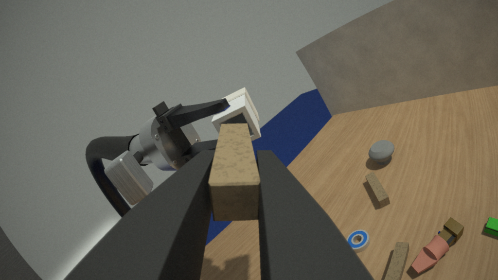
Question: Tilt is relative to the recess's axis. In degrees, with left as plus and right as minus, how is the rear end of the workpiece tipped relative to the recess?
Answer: -2°
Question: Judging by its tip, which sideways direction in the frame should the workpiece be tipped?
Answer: Right
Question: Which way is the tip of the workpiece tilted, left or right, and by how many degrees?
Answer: Left, 2 degrees
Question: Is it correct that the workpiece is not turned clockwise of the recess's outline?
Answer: No
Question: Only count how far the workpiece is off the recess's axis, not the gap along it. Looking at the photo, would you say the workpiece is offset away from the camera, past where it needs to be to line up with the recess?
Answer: Yes
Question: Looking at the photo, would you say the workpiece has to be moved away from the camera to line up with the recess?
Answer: No
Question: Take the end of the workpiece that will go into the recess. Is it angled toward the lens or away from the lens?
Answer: Away from the lens
